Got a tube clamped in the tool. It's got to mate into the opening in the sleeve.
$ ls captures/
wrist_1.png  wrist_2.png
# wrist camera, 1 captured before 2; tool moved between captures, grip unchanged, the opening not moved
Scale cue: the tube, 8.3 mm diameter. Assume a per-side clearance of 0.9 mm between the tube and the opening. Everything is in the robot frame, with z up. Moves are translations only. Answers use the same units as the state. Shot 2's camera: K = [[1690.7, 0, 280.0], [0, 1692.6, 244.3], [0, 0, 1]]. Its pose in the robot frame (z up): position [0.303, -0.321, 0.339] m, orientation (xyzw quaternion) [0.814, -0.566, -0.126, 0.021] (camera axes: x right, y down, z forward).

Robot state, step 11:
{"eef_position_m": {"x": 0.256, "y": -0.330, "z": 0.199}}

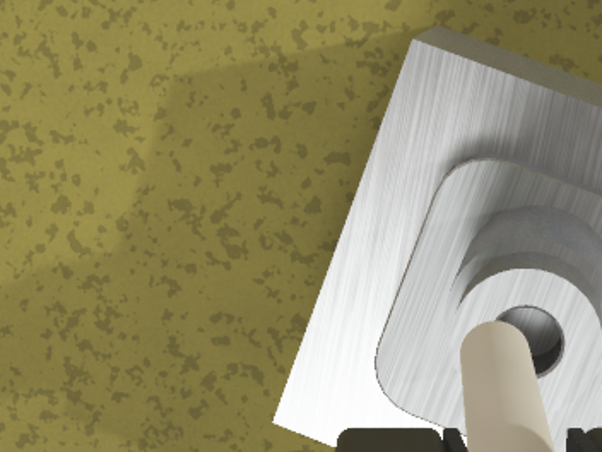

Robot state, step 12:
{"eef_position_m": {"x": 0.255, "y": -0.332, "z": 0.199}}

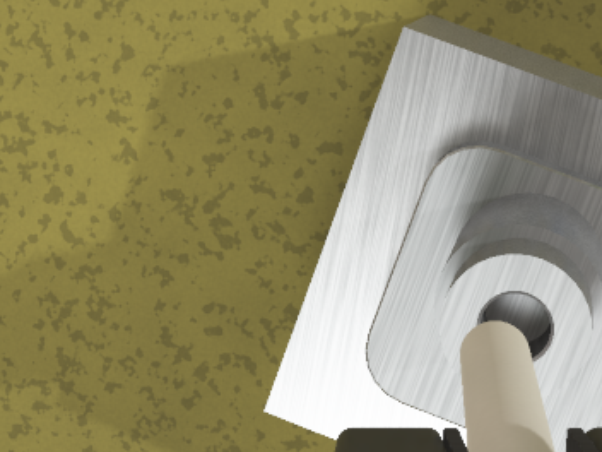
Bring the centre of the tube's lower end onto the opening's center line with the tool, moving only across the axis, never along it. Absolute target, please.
{"x": 0.249, "y": -0.335, "z": 0.199}

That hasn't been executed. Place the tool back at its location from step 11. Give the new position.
{"x": 0.256, "y": -0.330, "z": 0.199}
